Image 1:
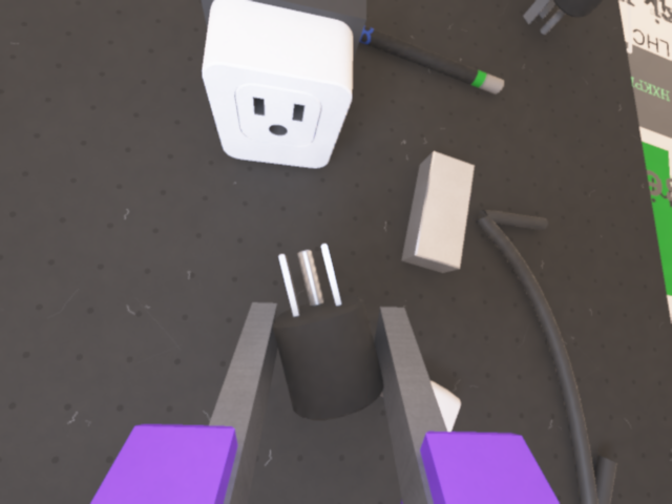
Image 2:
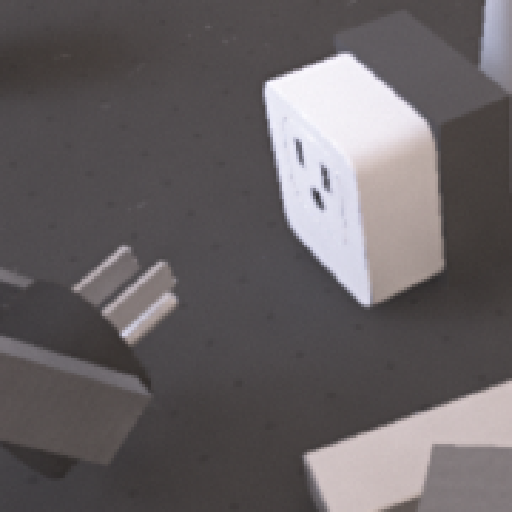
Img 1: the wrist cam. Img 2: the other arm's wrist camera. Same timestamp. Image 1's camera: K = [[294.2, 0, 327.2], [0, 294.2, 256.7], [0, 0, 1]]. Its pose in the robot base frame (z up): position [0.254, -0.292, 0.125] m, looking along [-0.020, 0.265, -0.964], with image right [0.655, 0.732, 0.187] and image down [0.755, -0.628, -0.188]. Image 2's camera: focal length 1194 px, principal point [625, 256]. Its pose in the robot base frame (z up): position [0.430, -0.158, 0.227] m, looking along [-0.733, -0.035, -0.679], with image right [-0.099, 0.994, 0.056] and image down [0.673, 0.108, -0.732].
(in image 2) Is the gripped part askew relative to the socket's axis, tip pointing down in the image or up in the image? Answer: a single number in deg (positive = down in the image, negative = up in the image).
-17.1
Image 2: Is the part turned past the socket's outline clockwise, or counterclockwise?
counterclockwise
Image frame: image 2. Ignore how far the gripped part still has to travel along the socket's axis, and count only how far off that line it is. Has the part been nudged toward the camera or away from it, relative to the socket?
Toward it
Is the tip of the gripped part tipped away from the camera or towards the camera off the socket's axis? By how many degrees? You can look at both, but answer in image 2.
Away, 8.4°
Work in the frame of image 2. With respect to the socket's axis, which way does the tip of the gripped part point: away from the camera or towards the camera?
Away
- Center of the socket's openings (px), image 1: [278, 119]
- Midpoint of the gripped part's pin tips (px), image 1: [303, 250]
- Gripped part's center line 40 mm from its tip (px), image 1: [333, 372]
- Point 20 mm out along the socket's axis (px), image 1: [274, 173]
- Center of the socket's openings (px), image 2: [315, 181]
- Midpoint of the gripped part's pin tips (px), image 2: [161, 279]
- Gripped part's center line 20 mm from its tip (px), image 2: [92, 339]
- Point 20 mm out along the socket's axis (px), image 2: [241, 212]
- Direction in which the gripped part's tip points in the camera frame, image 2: [0.53, -0.64, 0.55]
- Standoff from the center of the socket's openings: 0.045 m
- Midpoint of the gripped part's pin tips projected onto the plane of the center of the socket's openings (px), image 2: [337, 202]
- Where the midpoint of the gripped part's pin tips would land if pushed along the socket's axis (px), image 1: [309, 123]
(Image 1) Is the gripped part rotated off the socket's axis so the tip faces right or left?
Left
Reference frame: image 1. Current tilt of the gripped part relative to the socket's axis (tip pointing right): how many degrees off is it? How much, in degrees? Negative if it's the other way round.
-17.2
